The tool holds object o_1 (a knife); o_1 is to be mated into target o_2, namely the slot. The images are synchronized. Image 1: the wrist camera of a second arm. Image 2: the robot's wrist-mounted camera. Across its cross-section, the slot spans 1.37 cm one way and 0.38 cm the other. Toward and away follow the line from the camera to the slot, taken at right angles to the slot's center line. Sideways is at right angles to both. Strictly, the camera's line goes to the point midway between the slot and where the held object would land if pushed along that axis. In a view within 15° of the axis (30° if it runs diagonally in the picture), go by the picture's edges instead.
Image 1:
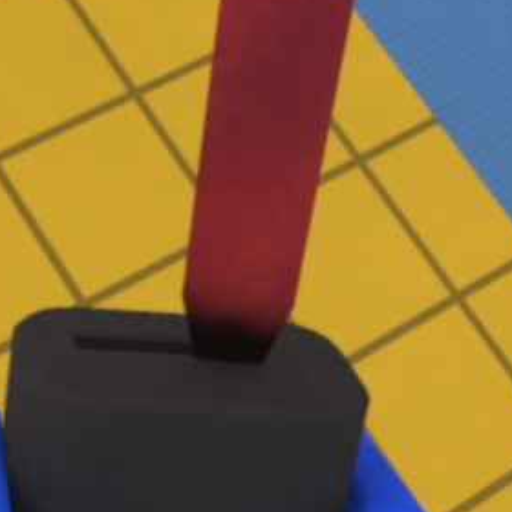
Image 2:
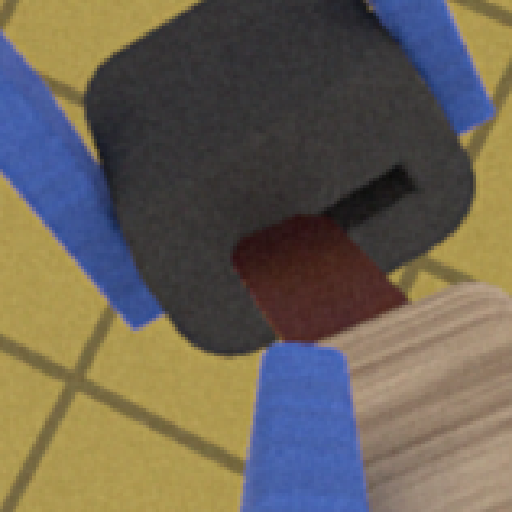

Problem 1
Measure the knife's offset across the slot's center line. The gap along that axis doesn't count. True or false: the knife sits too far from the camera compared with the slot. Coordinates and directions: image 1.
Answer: False
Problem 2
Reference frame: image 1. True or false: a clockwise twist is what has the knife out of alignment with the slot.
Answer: True
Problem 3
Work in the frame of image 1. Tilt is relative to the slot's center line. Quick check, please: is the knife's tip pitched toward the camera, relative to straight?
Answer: No
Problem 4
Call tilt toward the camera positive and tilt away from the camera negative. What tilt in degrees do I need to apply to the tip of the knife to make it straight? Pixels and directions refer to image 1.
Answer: +15°
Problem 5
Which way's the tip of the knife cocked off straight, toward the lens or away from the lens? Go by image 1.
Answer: Away
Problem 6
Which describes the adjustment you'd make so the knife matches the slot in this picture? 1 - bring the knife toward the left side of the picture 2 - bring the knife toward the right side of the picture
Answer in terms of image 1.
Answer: 1
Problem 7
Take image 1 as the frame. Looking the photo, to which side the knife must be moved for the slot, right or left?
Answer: Left
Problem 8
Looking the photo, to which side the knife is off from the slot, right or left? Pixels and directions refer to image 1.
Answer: Right
